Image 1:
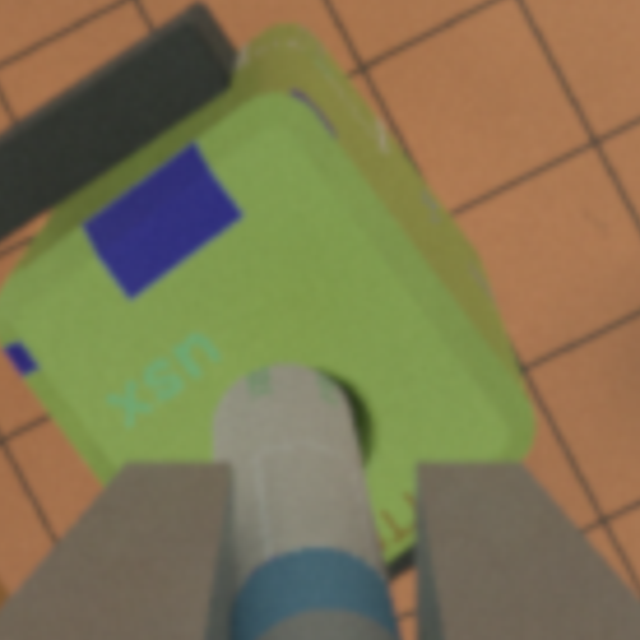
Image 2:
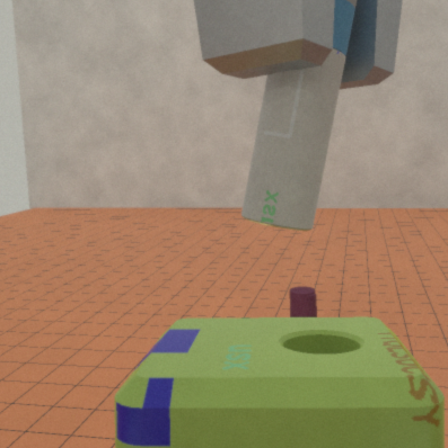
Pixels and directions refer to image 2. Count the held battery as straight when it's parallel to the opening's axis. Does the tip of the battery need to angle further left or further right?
Further right

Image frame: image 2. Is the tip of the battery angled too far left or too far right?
Too far left

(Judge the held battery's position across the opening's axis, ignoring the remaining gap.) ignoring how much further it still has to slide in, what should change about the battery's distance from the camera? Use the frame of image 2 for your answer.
make it closer

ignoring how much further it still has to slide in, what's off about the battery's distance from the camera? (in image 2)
it's too far

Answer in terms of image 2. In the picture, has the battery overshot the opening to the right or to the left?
It has overshot to the left.
